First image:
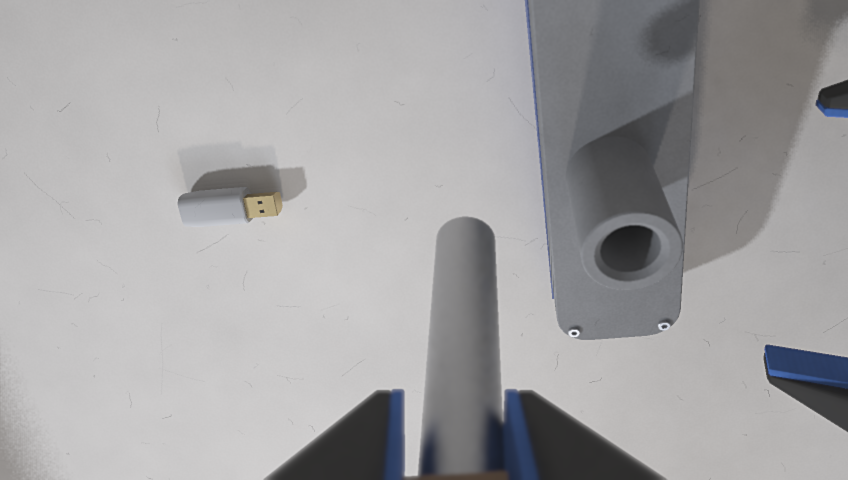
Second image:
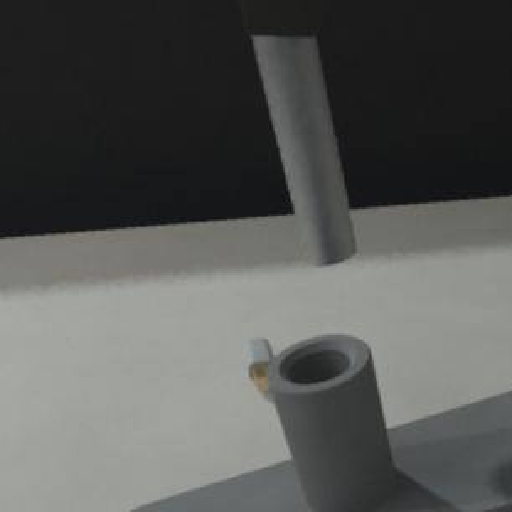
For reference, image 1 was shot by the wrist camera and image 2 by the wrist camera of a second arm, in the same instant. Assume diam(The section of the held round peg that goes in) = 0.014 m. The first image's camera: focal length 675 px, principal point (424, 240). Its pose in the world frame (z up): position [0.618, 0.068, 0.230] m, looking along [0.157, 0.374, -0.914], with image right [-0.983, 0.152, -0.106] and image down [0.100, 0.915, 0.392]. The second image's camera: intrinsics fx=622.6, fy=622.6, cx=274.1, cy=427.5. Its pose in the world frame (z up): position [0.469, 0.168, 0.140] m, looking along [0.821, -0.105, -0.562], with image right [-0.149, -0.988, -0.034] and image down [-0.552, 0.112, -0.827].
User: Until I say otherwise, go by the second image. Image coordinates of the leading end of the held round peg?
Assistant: (331, 254)

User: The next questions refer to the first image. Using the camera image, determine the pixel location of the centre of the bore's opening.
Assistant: (631, 253)

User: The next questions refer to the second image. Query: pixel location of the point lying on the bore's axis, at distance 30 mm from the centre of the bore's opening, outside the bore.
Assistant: (284, 236)

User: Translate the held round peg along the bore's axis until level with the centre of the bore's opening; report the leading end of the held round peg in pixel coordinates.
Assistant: (337, 280)

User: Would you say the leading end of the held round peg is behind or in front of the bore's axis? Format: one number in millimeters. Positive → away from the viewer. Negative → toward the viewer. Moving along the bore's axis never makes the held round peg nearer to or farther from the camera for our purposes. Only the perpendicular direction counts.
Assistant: 41

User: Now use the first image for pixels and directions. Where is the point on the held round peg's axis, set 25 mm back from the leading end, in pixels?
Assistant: (464, 312)

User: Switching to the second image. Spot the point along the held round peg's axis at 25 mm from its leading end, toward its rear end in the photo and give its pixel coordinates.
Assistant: (311, 161)

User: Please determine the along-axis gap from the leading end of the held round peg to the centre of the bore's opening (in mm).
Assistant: 8

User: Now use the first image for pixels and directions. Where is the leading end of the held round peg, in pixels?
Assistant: (465, 240)

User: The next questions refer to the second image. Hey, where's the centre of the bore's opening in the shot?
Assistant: (317, 361)

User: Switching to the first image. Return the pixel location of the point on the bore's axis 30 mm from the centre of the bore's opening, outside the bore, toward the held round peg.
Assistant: (656, 338)

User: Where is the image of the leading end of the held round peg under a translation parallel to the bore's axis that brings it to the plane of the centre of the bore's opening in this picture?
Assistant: (466, 222)

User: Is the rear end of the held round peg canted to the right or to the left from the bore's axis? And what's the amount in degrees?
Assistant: 0 degrees
